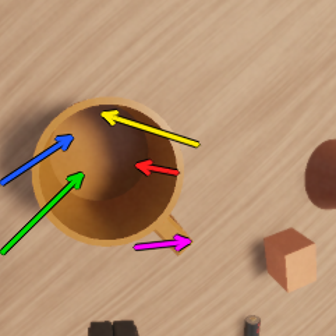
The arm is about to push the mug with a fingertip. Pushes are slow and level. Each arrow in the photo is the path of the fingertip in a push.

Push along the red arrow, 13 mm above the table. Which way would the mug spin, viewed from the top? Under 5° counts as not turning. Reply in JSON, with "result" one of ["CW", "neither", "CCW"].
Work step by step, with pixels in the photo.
The push goes from (176, 172) to (138, 165).
In the photo, it goes mostly left.
The center of mass is at (109, 166). Projected to the push's height, it's at (106, 161).
The push's line passes through the center of mass.
Pushing left, through the center of mass, slides it with almost no turn.
Answer: {"result": "neither"}
